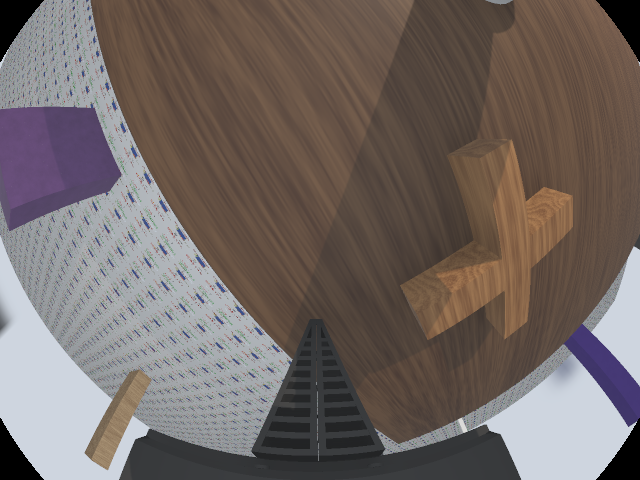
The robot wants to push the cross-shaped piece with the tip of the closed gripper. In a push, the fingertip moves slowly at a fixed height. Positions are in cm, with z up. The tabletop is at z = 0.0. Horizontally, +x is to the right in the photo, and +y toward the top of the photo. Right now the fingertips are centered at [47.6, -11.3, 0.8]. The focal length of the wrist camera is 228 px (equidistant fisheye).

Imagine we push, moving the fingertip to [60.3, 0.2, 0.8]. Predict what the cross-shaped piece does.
It slides, and turns clockwise by about 45° (seen from above).

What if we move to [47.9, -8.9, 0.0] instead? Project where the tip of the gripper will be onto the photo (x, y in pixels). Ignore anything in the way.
[321, 287]
